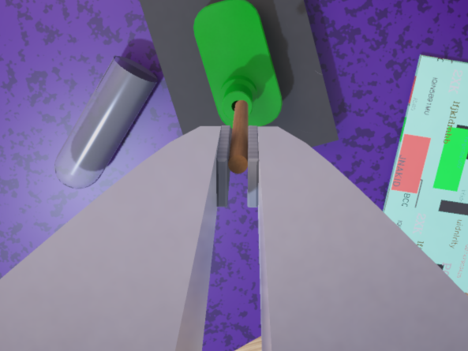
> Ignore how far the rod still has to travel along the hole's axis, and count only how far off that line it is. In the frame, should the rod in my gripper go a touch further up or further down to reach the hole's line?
down

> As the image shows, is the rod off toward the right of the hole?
Yes
